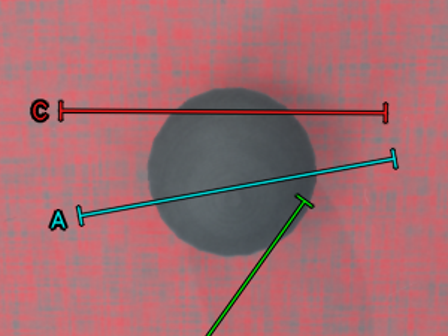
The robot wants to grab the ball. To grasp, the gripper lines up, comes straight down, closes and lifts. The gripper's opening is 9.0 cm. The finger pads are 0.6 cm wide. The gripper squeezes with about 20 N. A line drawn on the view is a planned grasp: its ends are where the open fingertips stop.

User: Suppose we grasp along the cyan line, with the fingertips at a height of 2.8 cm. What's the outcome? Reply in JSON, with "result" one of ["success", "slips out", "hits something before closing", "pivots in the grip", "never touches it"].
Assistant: {"result": "success"}
